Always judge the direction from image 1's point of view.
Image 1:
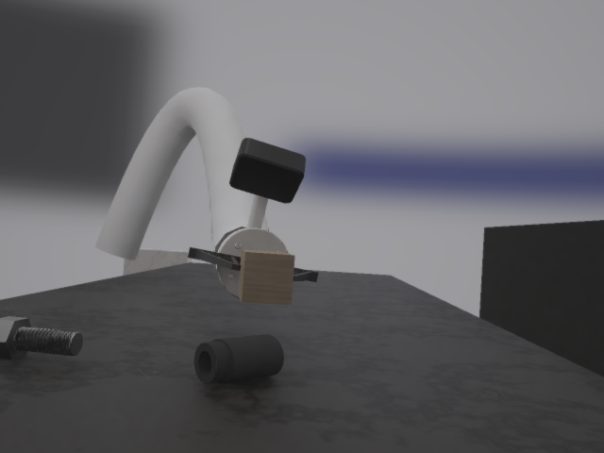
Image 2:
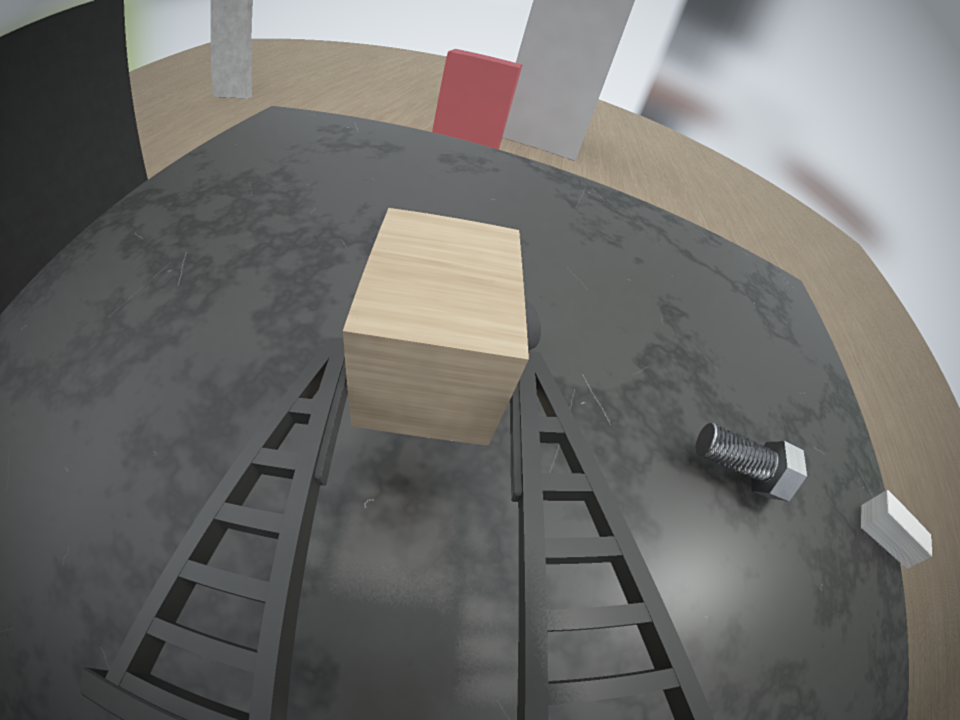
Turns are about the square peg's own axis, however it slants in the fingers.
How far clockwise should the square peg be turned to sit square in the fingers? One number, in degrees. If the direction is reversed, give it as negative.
7.2

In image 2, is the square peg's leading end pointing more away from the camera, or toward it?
away
